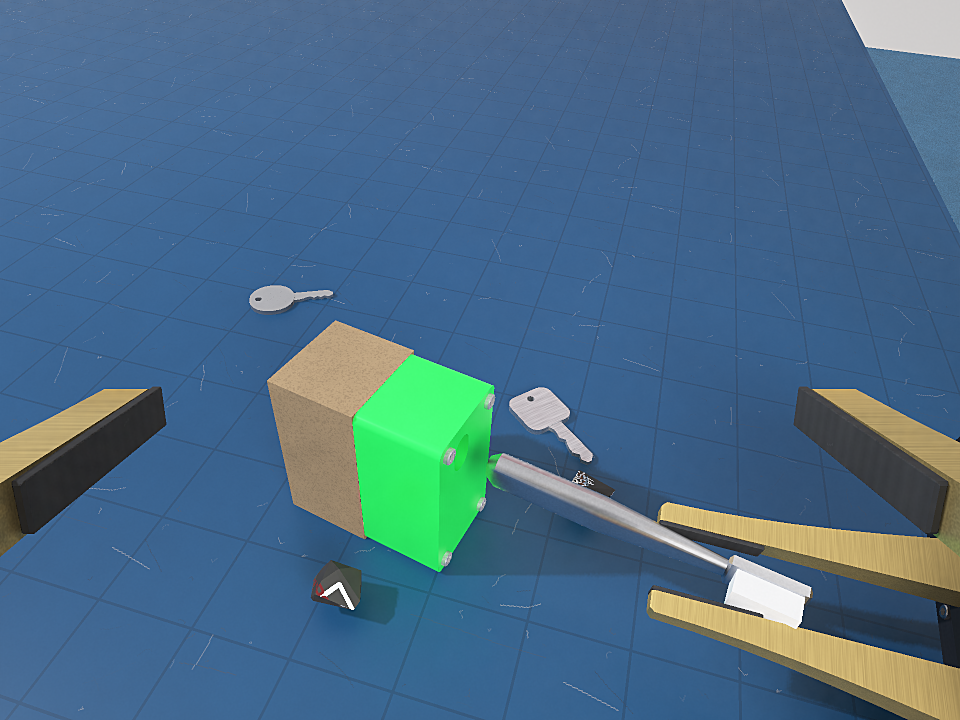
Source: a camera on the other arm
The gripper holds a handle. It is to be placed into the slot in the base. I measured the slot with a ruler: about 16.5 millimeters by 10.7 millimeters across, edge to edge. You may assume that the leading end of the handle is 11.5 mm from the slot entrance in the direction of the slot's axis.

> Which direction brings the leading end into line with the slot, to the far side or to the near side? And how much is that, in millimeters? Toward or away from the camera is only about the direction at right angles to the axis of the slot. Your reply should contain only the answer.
0.5 mm to the near side
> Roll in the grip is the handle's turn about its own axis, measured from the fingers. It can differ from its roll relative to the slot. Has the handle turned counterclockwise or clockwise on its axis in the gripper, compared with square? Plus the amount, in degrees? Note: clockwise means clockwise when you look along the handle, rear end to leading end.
13° clockwise
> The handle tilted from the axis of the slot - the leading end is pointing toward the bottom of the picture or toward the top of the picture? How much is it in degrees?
0°
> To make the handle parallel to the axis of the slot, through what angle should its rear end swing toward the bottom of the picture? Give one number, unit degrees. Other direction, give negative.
0
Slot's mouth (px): (461, 452)
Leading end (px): (489, 465)
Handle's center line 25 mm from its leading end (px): (551, 492)
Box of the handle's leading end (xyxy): [485, 455, 492, 475]
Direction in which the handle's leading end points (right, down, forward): [-0.89, -0.34, 0.31]
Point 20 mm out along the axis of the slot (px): (509, 473)
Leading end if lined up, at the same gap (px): (489, 464)
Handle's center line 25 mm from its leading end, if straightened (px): (551, 492)
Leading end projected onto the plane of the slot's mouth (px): (461, 453)
